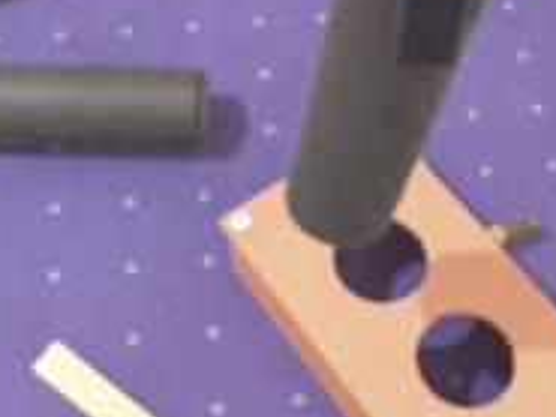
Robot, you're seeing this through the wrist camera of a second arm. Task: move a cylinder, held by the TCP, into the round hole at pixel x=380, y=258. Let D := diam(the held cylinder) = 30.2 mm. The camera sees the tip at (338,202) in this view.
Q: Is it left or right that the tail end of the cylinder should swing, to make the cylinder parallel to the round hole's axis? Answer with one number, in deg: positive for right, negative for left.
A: -7

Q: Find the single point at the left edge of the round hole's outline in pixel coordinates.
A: (332,251)

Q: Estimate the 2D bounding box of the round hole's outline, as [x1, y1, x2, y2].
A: [332, 215, 428, 303]

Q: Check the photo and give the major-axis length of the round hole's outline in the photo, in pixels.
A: 97 px

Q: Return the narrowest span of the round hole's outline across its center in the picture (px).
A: 87 px

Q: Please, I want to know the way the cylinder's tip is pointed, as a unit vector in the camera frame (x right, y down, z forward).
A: [-0.19, 0.57, 0.80]

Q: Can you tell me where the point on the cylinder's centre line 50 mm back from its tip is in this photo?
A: (378,85)

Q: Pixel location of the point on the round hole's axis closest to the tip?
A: (399,168)

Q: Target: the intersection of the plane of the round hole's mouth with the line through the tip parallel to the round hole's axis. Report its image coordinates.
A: (329,290)

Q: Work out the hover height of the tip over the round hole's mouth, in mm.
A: 57.7 mm

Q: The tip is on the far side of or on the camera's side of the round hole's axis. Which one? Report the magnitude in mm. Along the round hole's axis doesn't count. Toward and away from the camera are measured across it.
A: Camera's side, 13.8 mm

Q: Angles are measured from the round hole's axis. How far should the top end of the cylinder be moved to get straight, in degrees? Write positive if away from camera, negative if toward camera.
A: -5°

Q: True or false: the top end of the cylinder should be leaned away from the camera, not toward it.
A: False
